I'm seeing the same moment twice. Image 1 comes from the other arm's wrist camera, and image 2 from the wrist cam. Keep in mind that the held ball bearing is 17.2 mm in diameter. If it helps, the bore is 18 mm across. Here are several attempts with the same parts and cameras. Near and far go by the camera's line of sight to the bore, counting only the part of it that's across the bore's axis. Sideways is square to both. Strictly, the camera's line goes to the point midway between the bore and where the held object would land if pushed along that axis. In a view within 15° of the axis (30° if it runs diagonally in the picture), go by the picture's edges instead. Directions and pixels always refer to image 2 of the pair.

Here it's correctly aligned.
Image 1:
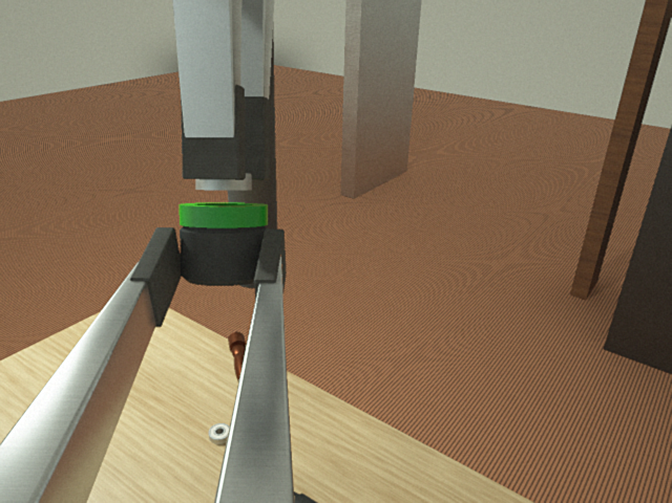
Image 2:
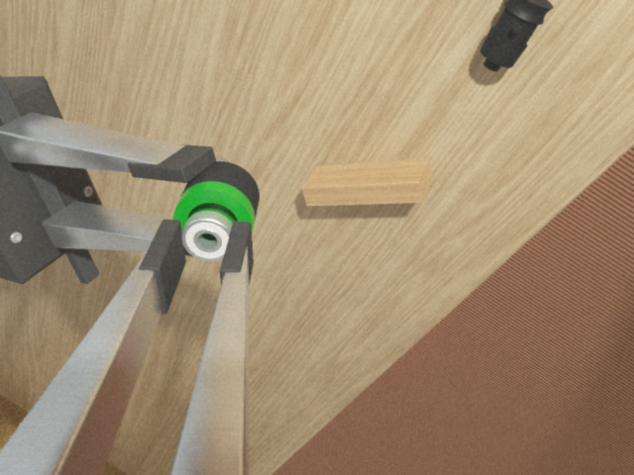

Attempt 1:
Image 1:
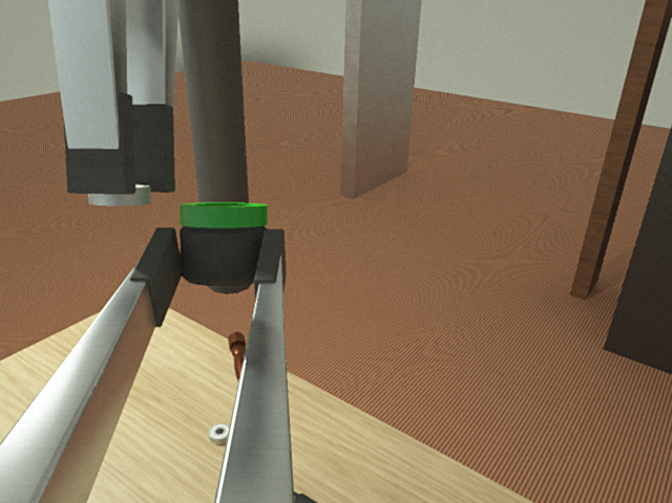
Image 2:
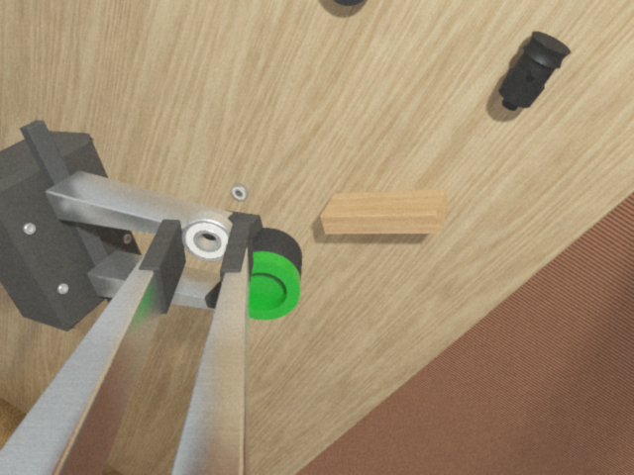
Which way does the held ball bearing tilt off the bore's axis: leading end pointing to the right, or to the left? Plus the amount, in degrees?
1° right
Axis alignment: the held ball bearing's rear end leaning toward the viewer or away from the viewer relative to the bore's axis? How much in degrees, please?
2° away
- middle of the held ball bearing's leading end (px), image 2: (210, 232)
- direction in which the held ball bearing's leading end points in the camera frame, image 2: [0.05, -0.58, 0.81]
